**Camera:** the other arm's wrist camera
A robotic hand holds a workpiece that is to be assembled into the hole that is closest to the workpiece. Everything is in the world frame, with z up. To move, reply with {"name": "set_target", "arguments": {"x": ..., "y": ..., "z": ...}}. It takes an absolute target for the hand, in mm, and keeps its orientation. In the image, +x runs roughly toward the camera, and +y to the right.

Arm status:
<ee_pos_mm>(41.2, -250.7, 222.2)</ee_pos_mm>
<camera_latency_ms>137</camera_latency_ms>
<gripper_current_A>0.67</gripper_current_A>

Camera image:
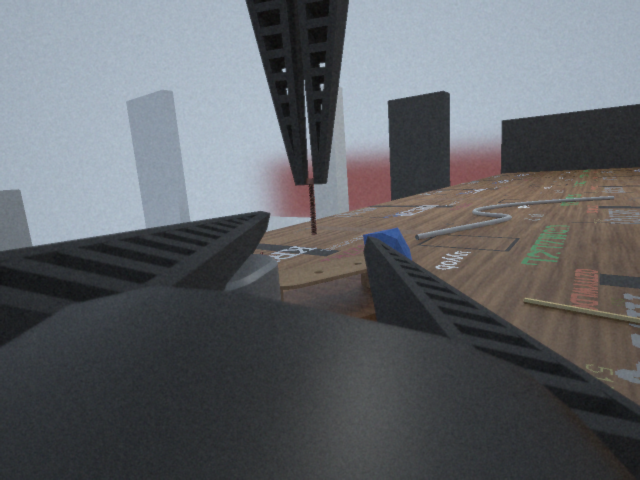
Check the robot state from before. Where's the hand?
(41.2, -250.7, 222.2)
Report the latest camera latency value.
137 ms
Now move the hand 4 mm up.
{"name": "set_target", "arguments": {"x": 41.2, "y": -250.7, "z": 226.2}}
